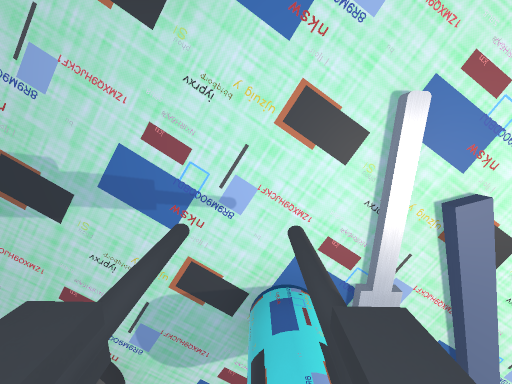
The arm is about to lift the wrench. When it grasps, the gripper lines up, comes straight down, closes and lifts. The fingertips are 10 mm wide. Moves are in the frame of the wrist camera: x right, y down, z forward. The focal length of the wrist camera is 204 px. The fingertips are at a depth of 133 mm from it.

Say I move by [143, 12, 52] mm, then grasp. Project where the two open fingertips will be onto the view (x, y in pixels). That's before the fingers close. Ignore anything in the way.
[367, 232] and [436, 233]

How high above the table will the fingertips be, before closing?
5 mm

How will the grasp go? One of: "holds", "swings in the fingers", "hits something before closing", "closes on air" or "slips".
holds

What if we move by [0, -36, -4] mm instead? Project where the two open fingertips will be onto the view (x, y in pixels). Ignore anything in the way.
[188, 174] and [287, 176]

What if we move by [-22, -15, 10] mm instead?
[163, 205] and [253, 207]

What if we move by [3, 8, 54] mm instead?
[213, 228] and [282, 229]

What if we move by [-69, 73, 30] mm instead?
[115, 313] and [194, 315]

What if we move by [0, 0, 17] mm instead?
[197, 225] and [283, 227]

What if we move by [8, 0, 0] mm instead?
[202, 229] and [299, 231]

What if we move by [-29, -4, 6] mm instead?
[150, 222] and [243, 224]

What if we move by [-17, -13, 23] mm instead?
[178, 207] and [260, 209]
